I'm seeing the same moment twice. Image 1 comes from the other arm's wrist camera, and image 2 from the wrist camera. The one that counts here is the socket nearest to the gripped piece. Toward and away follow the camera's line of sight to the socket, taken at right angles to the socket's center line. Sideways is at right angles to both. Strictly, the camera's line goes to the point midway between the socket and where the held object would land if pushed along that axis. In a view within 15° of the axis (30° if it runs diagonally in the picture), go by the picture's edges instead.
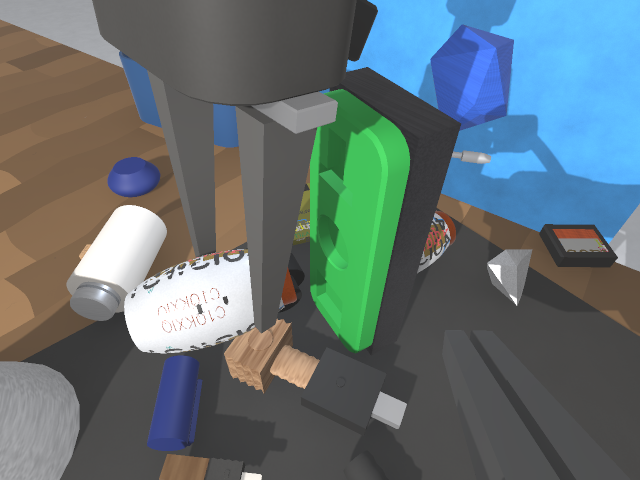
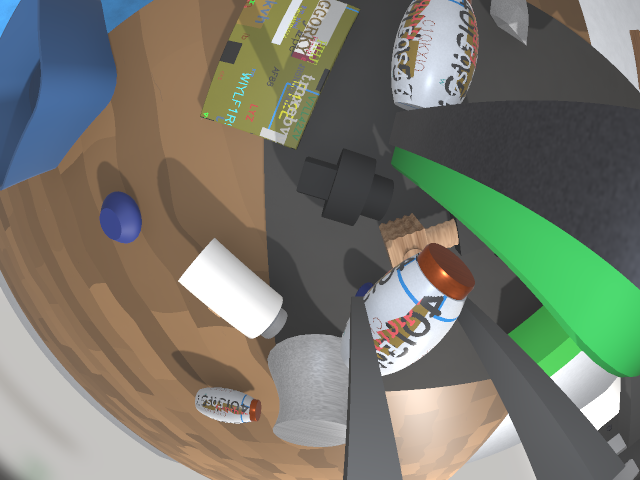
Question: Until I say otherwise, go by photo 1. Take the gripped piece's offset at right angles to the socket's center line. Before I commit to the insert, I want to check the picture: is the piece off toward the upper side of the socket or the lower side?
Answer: It's off toward the lower side in the picture.
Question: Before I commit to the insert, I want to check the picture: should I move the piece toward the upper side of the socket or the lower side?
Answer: Move it toward the upper side in the picture.
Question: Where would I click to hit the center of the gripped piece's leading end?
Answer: (289, 274)
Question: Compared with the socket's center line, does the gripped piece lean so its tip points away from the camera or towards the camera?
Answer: Towards
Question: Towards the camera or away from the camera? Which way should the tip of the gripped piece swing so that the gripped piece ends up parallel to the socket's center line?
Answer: Away
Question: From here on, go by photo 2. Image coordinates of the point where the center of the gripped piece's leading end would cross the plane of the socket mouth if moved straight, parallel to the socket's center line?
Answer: (476, 208)
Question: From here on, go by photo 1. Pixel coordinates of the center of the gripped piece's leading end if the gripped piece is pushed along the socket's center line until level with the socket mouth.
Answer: (331, 255)
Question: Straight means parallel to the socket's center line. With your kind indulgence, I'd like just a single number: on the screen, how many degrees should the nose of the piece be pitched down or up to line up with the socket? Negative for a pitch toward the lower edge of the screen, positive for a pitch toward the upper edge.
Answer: +5.9°
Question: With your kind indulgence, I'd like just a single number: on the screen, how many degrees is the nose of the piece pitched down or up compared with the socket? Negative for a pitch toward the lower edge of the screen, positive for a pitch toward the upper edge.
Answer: -5.9°
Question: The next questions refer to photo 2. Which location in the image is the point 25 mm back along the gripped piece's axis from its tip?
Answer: (416, 303)
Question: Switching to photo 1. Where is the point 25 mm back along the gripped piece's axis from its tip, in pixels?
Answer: (238, 290)
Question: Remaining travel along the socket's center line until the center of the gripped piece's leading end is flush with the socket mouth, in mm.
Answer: 24.3 mm
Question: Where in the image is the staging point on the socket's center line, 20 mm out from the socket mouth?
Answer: (295, 258)
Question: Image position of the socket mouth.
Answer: (331, 243)
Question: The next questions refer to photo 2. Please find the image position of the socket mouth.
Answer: (485, 215)
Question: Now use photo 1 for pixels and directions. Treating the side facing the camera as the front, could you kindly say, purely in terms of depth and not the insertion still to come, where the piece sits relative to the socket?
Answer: Behind it
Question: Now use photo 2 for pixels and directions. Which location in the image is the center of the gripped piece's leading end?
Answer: (452, 263)
